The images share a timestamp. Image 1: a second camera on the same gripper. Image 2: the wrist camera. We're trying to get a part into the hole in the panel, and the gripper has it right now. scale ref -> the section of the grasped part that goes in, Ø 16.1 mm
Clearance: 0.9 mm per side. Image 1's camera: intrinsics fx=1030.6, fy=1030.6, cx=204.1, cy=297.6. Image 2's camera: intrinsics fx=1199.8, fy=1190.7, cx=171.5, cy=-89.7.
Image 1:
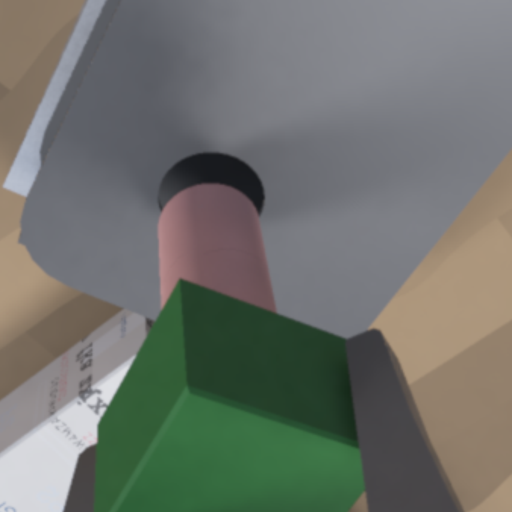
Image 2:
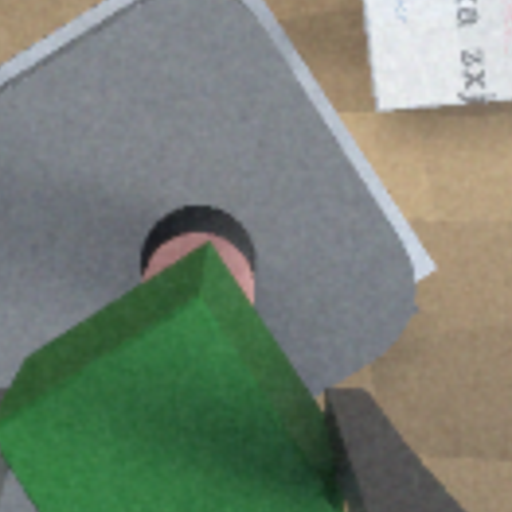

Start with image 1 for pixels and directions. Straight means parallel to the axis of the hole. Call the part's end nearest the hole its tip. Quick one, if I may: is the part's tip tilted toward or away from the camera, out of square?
Away
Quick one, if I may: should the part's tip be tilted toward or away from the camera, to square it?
Toward
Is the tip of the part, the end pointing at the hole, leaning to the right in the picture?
No
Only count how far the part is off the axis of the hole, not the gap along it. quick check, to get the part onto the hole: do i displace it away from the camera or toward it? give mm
away from the camera, 0.7 mm
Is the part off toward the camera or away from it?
toward
